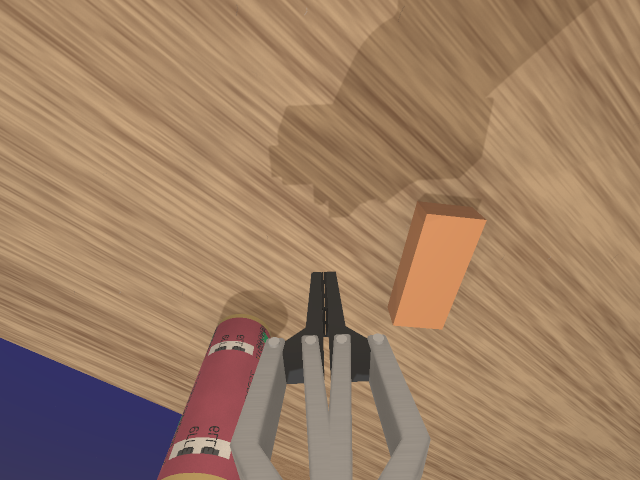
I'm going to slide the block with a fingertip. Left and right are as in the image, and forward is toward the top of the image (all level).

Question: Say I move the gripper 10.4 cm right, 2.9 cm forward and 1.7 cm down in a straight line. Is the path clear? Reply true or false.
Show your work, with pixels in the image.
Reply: Path of the gripper's tip: (324, 285) to (500, 227)
Height above the table: 7.4 cm to 5.8 cm
Nothing is in the way.
Answer: true
